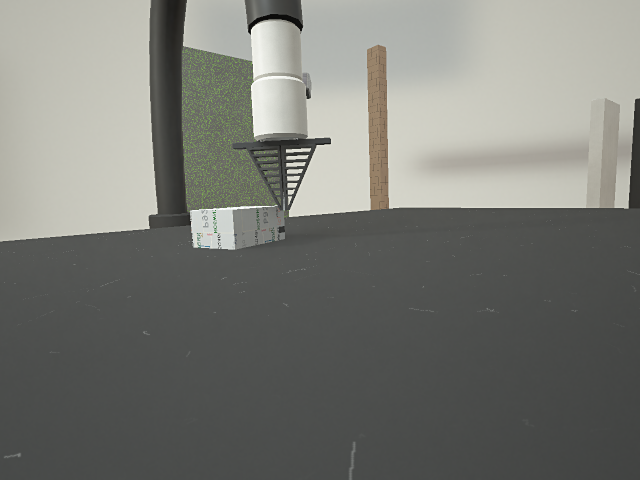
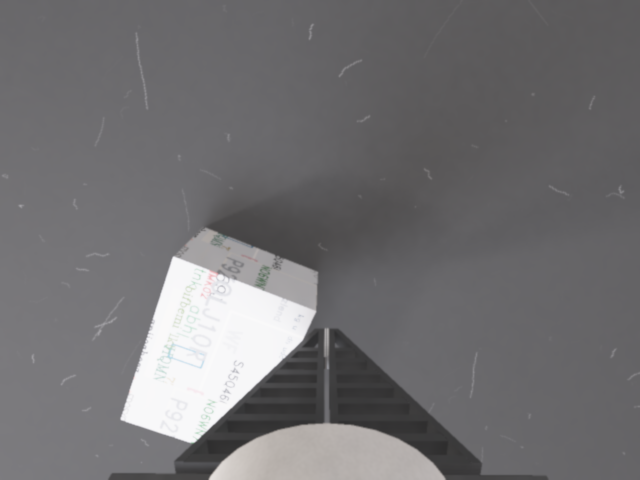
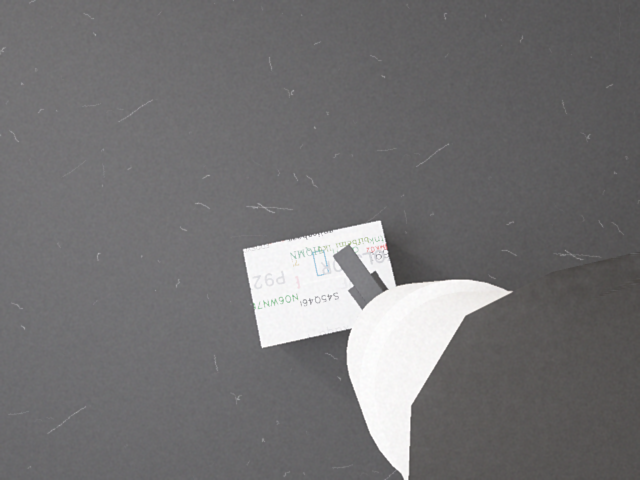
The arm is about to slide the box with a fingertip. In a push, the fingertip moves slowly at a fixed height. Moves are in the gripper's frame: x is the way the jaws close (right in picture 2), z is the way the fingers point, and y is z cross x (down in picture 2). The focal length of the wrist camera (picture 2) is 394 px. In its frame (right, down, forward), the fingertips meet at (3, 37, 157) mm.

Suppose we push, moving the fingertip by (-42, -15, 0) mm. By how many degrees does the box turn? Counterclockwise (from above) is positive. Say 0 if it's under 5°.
40
